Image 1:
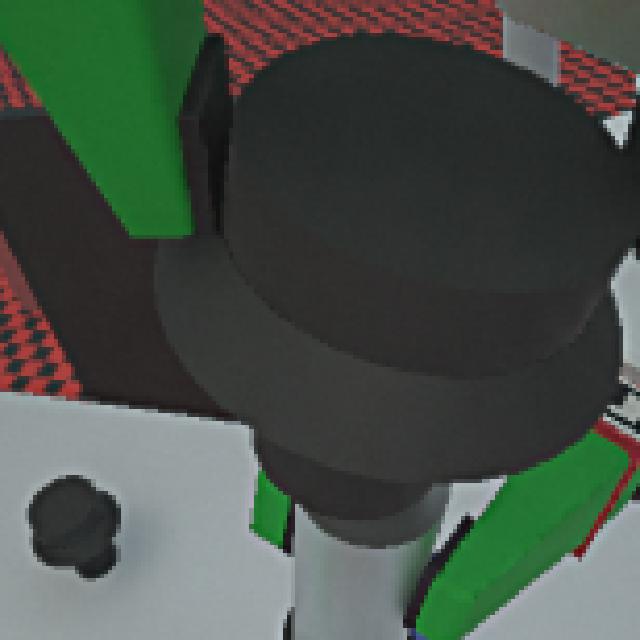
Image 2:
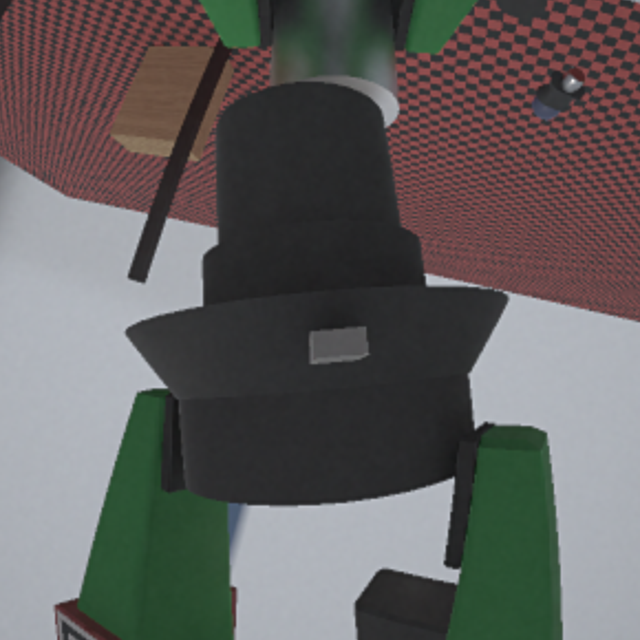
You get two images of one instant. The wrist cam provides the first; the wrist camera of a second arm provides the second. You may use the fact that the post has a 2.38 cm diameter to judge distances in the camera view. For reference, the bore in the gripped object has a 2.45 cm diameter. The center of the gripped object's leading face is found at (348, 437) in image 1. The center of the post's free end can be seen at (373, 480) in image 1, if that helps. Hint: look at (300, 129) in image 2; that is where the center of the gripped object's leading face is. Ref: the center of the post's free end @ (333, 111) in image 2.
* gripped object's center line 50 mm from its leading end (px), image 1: (430, 187)
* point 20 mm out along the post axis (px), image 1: (385, 401)
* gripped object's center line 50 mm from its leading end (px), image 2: (327, 428)
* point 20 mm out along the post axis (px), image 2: (333, 215)
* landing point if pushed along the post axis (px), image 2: (300, 106)
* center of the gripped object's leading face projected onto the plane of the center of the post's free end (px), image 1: (346, 454)

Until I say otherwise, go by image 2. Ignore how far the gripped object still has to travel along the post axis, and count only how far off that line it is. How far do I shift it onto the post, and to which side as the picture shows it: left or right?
5.9 mm to the right

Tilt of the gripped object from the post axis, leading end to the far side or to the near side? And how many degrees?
far side, 3°

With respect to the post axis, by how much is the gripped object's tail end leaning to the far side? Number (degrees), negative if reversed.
-3
